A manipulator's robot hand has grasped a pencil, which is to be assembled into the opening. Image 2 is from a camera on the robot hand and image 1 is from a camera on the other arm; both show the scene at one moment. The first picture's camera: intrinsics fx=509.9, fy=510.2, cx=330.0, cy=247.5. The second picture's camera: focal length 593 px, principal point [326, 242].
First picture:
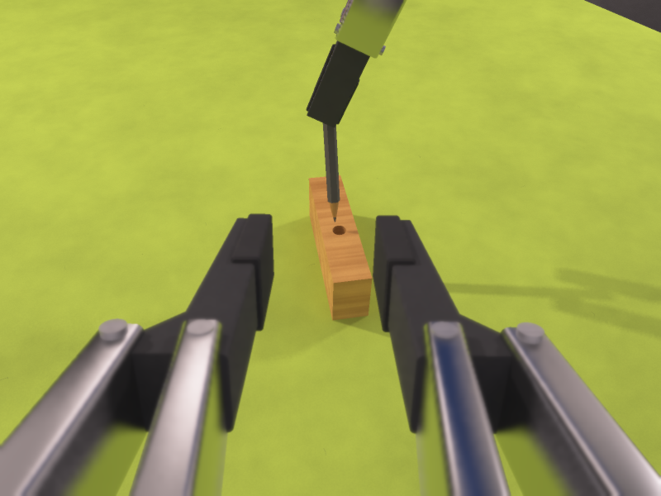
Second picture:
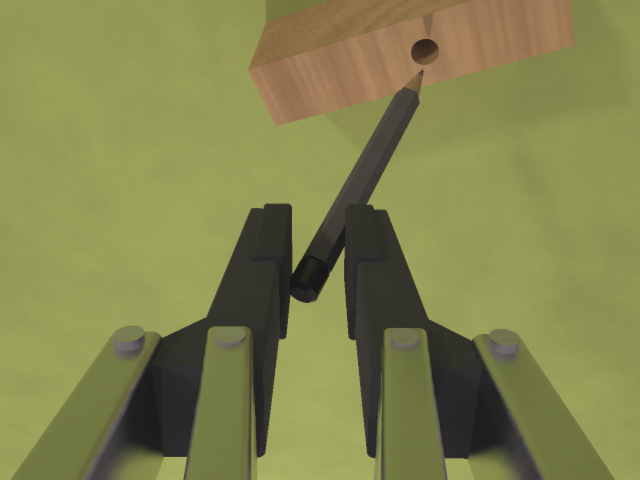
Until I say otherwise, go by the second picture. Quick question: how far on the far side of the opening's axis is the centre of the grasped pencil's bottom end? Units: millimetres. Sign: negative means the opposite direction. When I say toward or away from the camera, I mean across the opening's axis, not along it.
3
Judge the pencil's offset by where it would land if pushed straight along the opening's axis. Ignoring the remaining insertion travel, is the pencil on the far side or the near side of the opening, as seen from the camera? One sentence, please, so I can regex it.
It is on the far side.
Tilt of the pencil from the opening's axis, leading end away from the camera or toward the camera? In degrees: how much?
toward, 5 degrees
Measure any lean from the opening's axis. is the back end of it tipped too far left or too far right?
left
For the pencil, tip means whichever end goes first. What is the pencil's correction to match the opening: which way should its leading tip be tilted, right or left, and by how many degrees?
Left, 19 degrees
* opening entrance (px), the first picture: [339, 230]
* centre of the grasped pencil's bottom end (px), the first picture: [334, 221]
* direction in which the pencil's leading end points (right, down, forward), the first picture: [0.06, 0.90, 0.44]
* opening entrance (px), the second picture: [424, 52]
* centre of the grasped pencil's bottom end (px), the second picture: [422, 70]
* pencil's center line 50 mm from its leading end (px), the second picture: [364, 177]
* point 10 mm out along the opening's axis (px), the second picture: [425, 67]
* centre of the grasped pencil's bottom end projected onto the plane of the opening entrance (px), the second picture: [422, 60]
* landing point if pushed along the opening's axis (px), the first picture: [334, 229]
